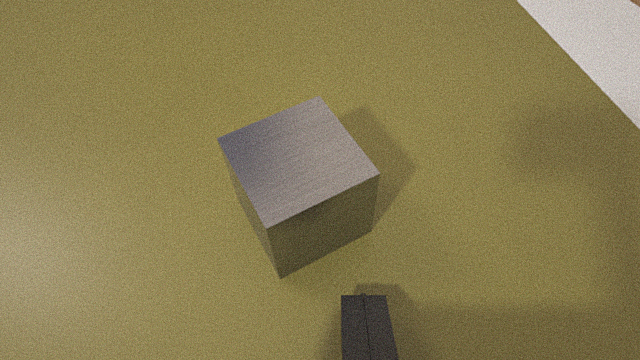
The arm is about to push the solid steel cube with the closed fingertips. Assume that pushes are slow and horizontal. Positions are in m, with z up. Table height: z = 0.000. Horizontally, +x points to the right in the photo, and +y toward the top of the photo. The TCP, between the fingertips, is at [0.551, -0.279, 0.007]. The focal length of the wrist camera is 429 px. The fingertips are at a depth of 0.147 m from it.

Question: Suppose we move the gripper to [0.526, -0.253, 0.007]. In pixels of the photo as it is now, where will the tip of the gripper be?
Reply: [291, 238]

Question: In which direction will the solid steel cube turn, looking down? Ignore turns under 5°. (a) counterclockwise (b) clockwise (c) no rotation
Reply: b

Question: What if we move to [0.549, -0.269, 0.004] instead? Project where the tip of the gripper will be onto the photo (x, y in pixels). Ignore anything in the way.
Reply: [355, 279]
